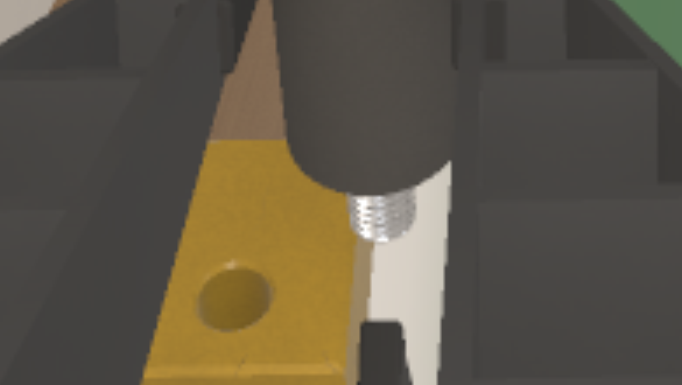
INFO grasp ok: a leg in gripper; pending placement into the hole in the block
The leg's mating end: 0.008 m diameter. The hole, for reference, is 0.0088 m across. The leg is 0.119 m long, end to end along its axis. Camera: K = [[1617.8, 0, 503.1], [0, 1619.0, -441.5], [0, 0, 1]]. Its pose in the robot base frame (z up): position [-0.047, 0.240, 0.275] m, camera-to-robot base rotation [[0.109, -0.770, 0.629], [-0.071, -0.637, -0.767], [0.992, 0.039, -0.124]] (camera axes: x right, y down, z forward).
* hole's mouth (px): (233, 295)
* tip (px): (382, 217)
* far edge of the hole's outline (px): (232, 265)
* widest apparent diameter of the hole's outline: 76 px
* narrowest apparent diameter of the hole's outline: 60 px
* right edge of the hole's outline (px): (270, 288)
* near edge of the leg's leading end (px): (387, 243)
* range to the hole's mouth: 21.5 cm
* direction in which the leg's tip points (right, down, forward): [0.02, 0.89, 0.45]
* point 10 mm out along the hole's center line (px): (225, 236)
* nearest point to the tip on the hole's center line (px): (225, 235)
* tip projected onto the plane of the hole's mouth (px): (387, 277)
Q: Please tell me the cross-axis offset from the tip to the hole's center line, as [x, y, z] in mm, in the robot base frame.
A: [-4.2, 1.9, -17.8]
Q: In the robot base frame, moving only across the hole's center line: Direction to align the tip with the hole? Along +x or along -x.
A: -x
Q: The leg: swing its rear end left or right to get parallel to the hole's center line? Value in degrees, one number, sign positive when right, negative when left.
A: 0
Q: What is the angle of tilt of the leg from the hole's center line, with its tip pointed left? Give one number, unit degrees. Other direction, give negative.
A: 0
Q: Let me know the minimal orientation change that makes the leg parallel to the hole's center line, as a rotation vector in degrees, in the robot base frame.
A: [0, 0, 0]
